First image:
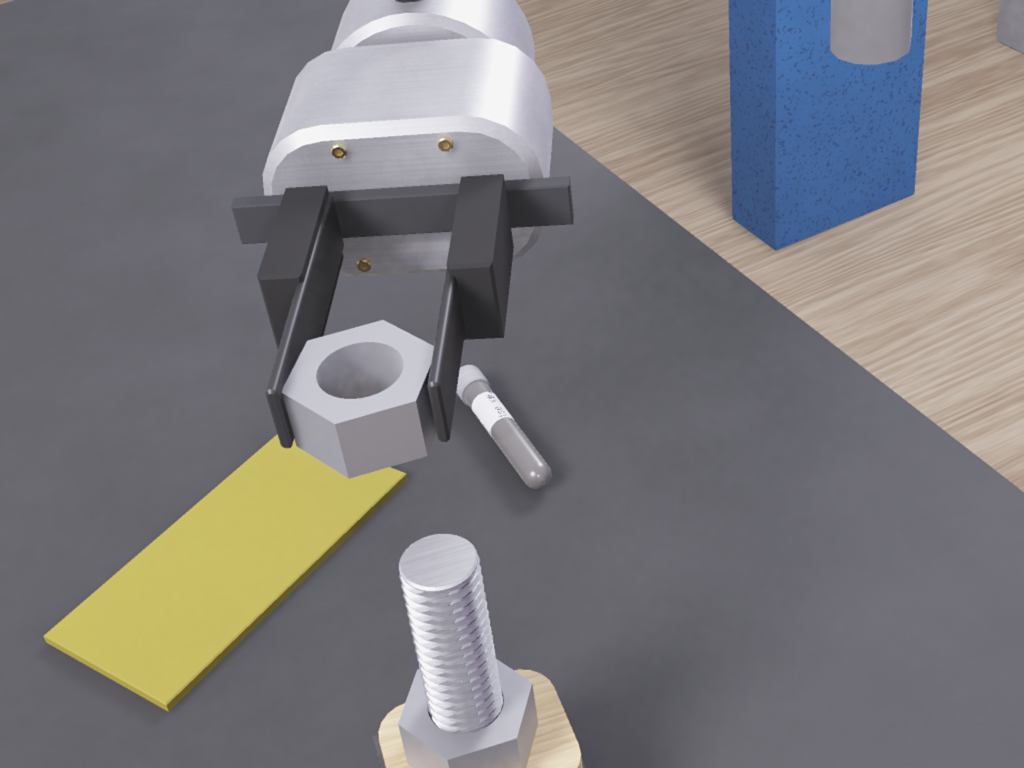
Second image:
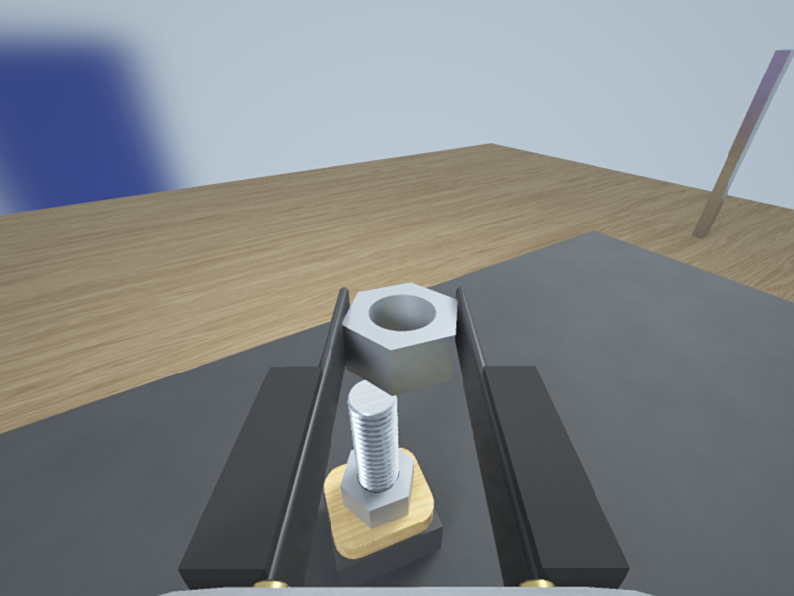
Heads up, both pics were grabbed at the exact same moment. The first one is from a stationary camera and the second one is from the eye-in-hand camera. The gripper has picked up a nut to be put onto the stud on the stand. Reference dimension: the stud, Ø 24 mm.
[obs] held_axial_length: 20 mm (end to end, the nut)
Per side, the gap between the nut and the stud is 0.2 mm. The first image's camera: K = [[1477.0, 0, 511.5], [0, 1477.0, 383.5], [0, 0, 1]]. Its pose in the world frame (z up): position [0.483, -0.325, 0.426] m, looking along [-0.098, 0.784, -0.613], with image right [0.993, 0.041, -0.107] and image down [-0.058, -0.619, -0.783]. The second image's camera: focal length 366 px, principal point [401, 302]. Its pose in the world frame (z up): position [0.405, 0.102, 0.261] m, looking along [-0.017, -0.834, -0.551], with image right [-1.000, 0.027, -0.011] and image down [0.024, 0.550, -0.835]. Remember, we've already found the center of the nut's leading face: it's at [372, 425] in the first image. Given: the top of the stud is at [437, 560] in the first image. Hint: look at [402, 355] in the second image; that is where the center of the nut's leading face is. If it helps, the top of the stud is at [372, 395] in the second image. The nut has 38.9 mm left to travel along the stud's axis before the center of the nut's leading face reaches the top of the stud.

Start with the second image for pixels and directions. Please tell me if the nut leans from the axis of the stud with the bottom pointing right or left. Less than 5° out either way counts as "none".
none

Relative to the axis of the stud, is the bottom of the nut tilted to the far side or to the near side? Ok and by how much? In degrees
2° to the near side

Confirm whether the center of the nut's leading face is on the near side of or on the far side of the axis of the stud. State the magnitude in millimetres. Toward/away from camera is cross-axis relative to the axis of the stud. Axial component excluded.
16.3 mm to the near side

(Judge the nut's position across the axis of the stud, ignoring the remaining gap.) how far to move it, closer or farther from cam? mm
farther, 16.3 mm

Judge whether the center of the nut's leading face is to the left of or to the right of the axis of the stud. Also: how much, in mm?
13.8 mm right

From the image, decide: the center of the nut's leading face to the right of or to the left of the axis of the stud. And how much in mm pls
13.8 mm right

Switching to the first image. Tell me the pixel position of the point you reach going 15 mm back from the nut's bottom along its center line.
[363, 384]

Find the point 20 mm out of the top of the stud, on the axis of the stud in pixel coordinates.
[428, 509]

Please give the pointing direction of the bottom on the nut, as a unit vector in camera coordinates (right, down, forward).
[0.11, 0.76, 0.64]

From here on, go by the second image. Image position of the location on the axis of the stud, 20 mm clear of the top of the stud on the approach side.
[369, 364]

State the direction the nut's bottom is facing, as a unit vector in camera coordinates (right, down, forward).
[0.00, 0.85, 0.52]

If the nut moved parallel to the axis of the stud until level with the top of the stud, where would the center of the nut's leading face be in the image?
[403, 421]

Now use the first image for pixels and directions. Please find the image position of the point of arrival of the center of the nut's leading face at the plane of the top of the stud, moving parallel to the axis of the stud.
[394, 524]
